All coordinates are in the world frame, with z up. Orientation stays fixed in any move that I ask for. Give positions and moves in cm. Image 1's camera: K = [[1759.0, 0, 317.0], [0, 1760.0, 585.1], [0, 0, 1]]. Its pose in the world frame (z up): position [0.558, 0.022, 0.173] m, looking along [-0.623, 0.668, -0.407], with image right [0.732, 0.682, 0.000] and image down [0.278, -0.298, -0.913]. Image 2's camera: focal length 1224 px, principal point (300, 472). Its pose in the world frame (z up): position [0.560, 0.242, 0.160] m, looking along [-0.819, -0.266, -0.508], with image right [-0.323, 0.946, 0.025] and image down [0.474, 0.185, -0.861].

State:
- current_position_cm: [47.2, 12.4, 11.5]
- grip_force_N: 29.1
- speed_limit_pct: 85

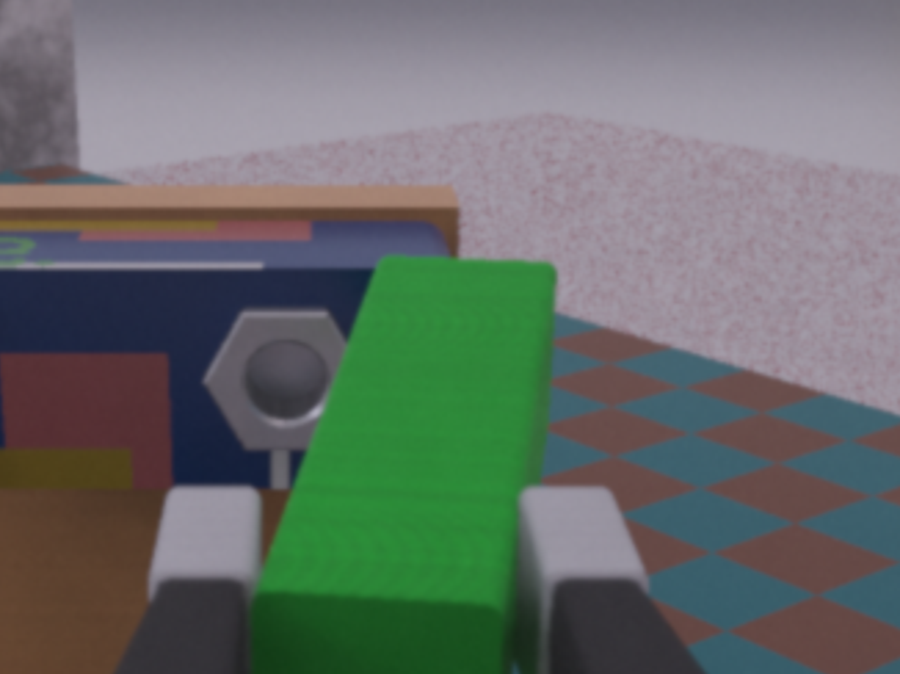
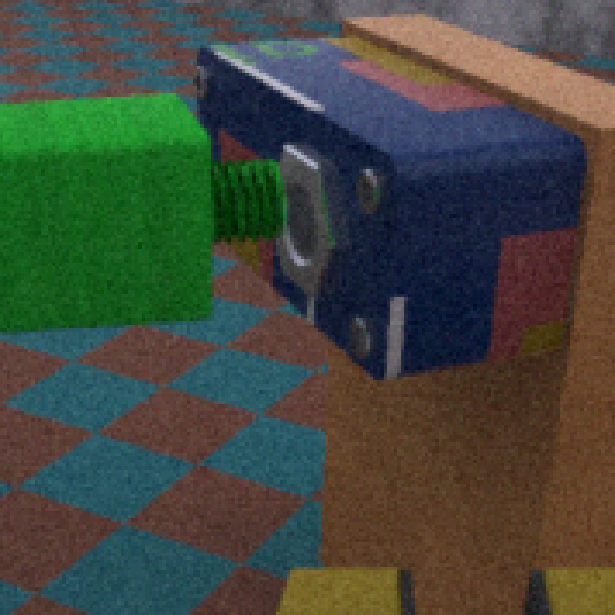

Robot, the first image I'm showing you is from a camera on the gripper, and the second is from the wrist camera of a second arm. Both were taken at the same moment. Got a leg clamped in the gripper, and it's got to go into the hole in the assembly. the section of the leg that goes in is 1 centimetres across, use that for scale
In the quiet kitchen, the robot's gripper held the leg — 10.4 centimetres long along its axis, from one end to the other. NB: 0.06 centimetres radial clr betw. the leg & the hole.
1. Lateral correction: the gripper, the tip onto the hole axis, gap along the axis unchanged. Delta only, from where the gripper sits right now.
[-1.7, -1.6, -1.2]
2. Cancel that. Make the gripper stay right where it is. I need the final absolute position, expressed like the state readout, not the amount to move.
[47.2, 12.4, 11.5]
